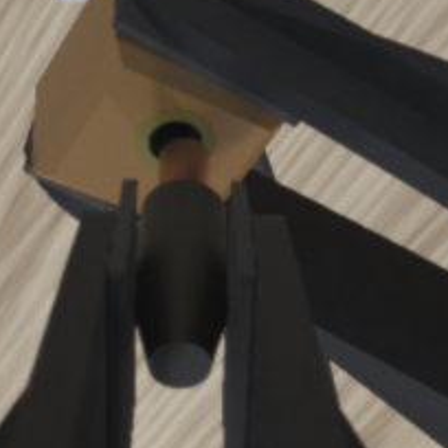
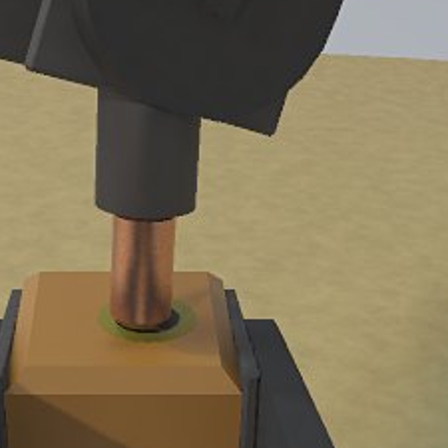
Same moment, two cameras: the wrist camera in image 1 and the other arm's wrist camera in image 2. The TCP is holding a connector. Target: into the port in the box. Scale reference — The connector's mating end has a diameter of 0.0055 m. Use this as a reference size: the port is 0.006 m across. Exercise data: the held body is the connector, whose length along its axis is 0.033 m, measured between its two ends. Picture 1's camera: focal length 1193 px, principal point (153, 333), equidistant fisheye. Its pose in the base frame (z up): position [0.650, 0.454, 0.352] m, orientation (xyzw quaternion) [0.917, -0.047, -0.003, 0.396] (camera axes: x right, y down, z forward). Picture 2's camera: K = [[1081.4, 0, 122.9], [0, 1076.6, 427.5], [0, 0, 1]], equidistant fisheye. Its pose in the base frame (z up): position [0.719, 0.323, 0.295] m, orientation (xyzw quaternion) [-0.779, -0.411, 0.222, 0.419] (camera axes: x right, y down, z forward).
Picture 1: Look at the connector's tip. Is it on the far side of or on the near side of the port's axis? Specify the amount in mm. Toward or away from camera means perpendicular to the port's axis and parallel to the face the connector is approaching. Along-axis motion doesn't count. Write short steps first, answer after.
Picture 1: leading end at (184, 154), port at (175, 142)
Picture 2: leading end at (139, 321), port at (147, 317)
Let g be the gap along the axis, d the offset away from picture 1's camera, and s the offset to the right in picture 1
s ≈ 0.9 mm
In picture 1 it looks 1.5 mm out along the axis: 0.62 g + 0.79 d = 1.5
In picture 2 it looks -0.3 mm out along the axis: 0.88 g - 0.28 d - 0.39 s = -0.3
Solving: g = 0.5 mm, d = 1.5 mm
Answer: Far side, 1.5 mm

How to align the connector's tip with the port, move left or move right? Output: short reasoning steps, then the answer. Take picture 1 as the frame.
Leading end at (184, 154), port at (175, 142)
Gap along the axis ≈ 0.5 mm
Pushed straight in, it lands at (184, 152)
Its miss has a component of 8.2 px right
Scale that way ≈ 9.17 px/mm
Offset = 8.2 / 9.17 = 0.9 mm
Answer: Left

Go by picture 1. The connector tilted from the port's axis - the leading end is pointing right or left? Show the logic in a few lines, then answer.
Leading end at (184, 154)
30 mm back along its center line: (180, 340)
If it were straight, that would be at (206, 360)
The difference has a component of 23.9 px left
At about 11.05 px/mm, that's 23.9 / 11.05 = 2.2 mm
Its rear end leans asin(2.2 / 30) = 4° that way, so its leading end points right
Answer: Right
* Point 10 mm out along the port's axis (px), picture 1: (181, 202)
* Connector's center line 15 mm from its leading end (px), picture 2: (147, 159)
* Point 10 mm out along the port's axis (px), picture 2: (148, 217)
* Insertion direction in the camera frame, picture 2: [0.00, 0.82, 0.57]
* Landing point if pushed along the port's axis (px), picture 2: (139, 326)

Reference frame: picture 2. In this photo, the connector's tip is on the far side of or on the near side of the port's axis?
Near side

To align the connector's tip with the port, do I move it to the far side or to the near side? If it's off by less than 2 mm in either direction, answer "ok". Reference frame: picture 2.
ok
